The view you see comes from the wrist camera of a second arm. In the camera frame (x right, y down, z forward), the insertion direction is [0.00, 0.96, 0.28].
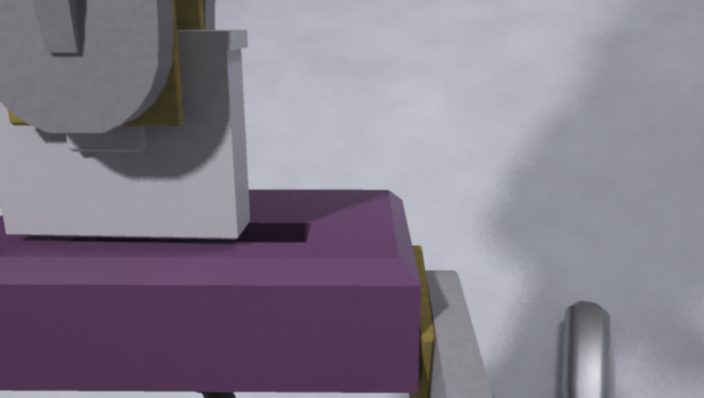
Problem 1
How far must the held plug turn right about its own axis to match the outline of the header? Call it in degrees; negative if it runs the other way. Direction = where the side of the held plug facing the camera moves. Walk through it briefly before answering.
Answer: Across its leading end, its midline runs from (22, 227) to (244, 231)
Matched to the header, that would run from (19, 229) to (245, 229)
So it's rolled about 3° left
=> 3
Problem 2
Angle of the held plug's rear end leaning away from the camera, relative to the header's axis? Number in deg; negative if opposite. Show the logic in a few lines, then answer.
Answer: If it were straight, the held plug would be seen about 72° from end-on
It's seen about 72° from end-on
Its rear end leans 72 - 72 = 0°
=> 0
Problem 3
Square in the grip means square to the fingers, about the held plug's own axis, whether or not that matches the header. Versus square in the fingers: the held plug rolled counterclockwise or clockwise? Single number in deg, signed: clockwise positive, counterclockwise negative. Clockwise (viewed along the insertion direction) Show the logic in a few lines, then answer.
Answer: Across its leading end, its midline runs from (22, 227) to (244, 231)
Square in the fingers, that would run from (22, 227) to (244, 231)
So it's rolled about 0°
=> 0
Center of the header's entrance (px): (195, 231)
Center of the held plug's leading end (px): (132, 229)
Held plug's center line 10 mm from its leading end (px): (123, 150)
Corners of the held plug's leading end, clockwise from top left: (6, 236), (36, 219), (250, 222), (237, 240)
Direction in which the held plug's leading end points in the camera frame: [0.00, 0.96, 0.28]
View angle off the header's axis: 71 degrees
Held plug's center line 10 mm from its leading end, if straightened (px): (123, 150)
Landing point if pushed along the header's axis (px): (132, 236)
